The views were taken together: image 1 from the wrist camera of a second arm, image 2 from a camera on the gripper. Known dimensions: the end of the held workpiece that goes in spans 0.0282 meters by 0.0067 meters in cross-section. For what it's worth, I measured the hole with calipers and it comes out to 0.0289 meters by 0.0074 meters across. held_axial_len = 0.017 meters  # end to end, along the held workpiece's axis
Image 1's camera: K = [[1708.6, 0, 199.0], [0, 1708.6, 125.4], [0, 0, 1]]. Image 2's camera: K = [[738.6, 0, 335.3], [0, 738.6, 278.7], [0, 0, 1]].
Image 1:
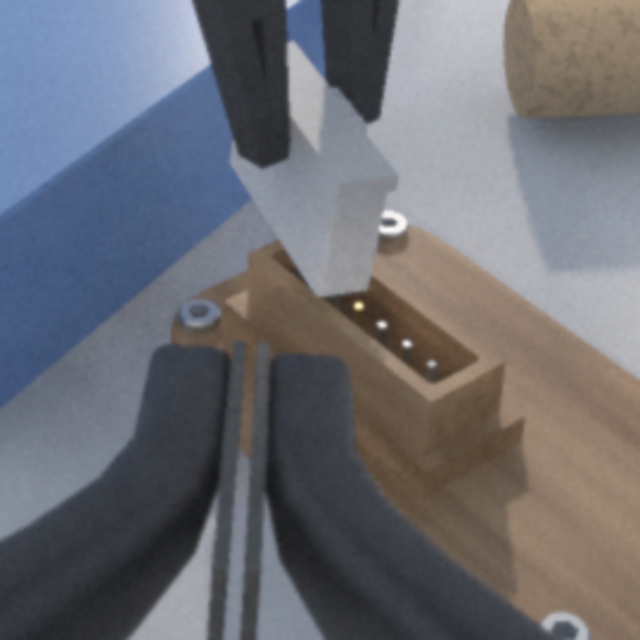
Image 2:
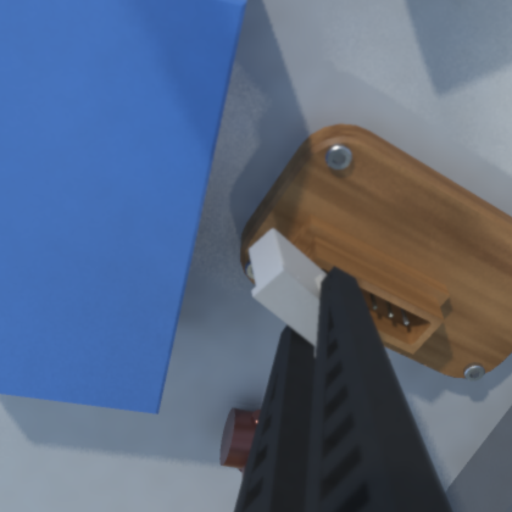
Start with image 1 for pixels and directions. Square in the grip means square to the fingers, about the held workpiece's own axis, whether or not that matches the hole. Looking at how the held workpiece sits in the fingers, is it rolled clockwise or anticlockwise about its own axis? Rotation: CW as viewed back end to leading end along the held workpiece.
clockwise
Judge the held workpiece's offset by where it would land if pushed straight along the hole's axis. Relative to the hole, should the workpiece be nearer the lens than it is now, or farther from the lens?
Nearer
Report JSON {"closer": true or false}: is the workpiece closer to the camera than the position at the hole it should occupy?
{"closer": false}
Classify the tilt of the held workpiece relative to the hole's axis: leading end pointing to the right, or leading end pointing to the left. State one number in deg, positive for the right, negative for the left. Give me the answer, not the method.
-7.0
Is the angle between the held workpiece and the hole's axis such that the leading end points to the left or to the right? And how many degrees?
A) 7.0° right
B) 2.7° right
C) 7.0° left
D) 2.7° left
C
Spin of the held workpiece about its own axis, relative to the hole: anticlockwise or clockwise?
clockwise
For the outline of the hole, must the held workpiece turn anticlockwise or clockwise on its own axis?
anticlockwise
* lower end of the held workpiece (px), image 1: [295, 223]
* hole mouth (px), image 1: [371, 305]
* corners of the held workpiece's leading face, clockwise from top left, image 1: [227, 162], [276, 157], [369, 291], [316, 299]
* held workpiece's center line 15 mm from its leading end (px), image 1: [313, 119]
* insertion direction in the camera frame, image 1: [0.01, 0.84, 0.55]
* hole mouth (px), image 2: [368, 308]
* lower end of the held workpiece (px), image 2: [309, 280]
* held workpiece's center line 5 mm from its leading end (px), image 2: [314, 294]
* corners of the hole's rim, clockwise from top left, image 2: [319, 266], [432, 323], [411, 345], [299, 292]
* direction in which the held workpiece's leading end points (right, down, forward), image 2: [-0.20, -0.53, 0.82]
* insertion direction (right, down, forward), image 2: [-0.09, -0.59, 0.80]
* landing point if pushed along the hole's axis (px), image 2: [308, 274]
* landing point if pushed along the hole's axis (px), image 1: [294, 237]
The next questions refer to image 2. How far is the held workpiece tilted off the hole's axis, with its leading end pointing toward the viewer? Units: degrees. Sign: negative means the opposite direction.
-2.4
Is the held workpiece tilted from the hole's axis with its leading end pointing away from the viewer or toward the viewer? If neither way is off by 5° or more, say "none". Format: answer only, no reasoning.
none
